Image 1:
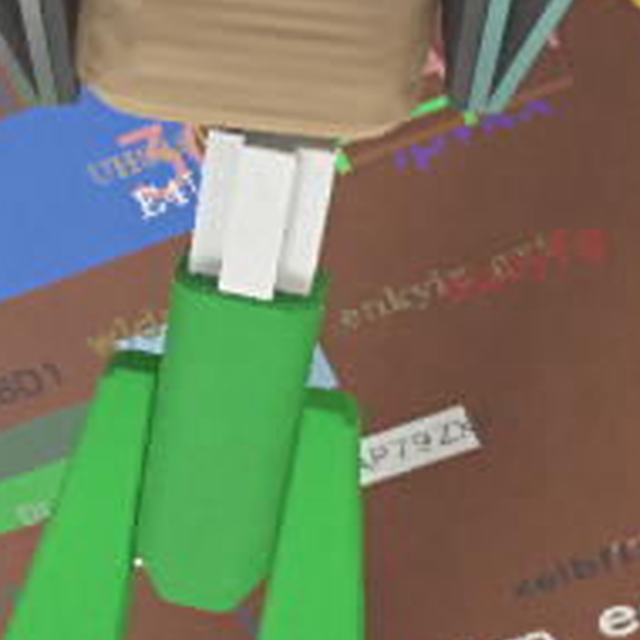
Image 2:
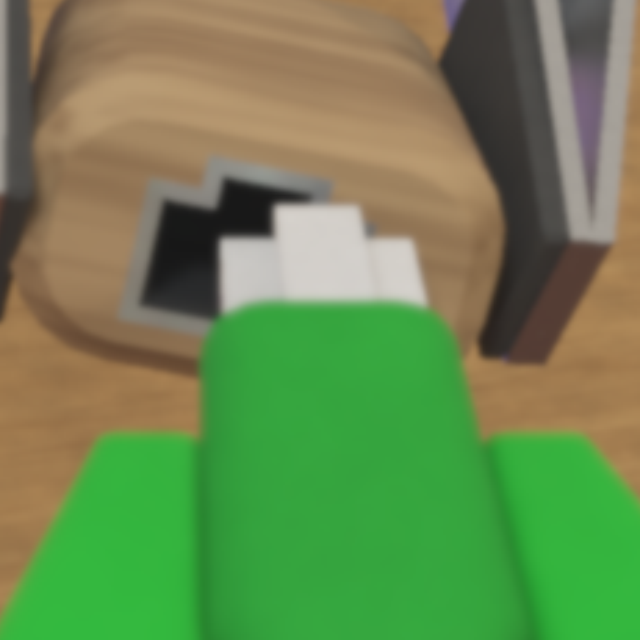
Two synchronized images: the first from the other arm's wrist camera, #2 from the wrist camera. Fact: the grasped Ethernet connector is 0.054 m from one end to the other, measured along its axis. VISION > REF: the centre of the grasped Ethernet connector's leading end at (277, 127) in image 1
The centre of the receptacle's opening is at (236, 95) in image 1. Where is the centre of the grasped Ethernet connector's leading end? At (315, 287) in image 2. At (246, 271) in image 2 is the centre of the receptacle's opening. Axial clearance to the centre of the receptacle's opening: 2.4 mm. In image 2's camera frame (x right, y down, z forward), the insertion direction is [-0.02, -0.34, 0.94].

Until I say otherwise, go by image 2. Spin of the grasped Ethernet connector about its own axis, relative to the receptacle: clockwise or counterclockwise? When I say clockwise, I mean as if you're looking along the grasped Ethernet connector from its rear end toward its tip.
Counterclockwise
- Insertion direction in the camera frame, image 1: [0.15, -0.90, -0.42]
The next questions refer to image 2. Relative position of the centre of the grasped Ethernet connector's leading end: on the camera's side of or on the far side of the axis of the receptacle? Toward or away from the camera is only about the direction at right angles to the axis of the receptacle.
Far side
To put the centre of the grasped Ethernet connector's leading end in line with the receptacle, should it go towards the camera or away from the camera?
Towards
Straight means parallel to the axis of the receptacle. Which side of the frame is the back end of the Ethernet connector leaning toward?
Left
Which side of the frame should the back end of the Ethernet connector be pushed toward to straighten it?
Right
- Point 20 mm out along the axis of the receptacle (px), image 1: (209, 290)
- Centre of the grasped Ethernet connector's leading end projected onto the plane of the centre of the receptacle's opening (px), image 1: (281, 102)
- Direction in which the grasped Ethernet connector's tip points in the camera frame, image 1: [0.16, -0.88, -0.46]
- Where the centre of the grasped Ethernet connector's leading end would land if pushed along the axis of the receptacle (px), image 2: (312, 274)
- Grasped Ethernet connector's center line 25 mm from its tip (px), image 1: (238, 358)
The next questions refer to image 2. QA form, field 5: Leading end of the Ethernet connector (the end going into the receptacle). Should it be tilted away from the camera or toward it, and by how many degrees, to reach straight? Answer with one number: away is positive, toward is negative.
2°
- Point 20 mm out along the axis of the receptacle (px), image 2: (262, 394)
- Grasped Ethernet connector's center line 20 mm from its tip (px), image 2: (333, 428)
